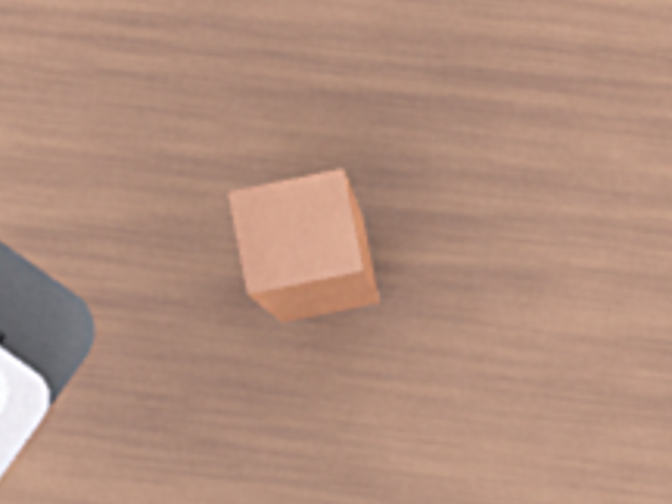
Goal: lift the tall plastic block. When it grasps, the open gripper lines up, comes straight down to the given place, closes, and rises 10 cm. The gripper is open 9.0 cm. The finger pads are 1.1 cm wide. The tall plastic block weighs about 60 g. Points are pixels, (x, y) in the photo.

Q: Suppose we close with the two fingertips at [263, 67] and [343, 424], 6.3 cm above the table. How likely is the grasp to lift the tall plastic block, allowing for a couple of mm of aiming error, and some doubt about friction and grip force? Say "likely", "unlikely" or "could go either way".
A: likely
